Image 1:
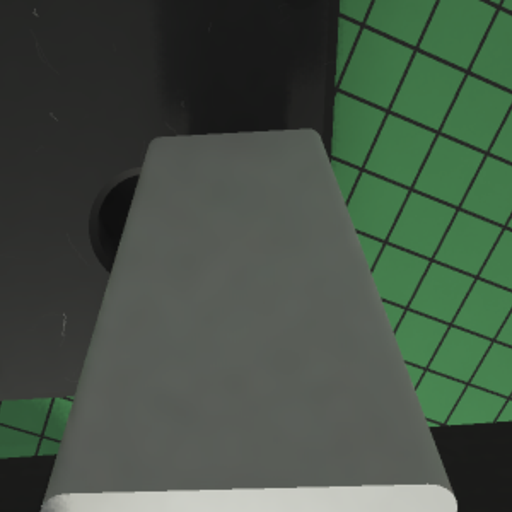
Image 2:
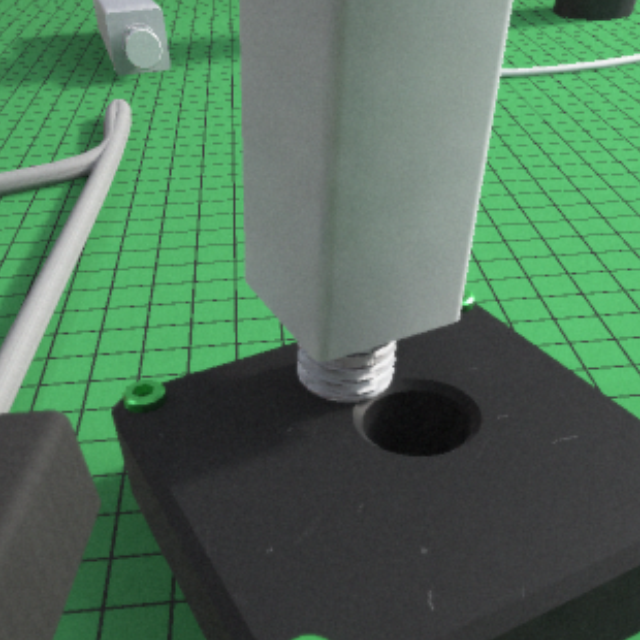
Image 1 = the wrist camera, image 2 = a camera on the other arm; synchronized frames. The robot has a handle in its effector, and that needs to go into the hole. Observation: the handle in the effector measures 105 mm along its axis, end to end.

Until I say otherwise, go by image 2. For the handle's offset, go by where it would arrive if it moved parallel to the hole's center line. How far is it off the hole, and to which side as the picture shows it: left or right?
11 mm to the left
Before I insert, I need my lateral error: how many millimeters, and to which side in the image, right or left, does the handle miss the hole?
11 mm, left
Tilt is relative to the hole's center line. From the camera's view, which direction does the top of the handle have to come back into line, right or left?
Left
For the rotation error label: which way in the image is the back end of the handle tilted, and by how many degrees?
Right, 4°
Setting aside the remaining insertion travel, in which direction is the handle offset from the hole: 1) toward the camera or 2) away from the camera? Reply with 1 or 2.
2
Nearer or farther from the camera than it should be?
farther
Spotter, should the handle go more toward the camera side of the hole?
Yes
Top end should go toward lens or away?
away
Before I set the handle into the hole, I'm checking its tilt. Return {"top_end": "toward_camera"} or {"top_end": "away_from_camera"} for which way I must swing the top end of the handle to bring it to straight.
{"top_end": "away_from_camera"}
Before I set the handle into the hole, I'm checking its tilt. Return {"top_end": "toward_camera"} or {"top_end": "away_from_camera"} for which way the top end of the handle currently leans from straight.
{"top_end": "toward_camera"}
